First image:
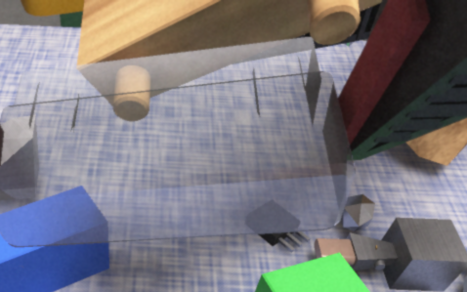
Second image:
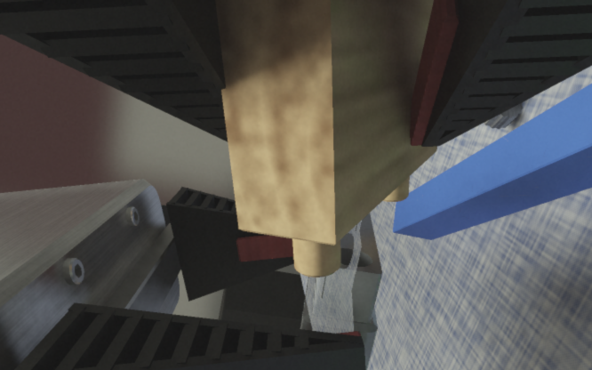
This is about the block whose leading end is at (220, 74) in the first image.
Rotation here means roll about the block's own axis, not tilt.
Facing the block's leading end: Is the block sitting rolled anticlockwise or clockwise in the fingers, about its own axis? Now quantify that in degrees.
Anticlockwise, 23.4 degrees
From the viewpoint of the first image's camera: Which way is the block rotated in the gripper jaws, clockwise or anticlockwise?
Anticlockwise
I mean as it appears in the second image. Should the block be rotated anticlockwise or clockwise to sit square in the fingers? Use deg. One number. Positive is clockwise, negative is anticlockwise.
-23.4
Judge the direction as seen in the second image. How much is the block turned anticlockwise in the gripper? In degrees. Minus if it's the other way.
-23.4
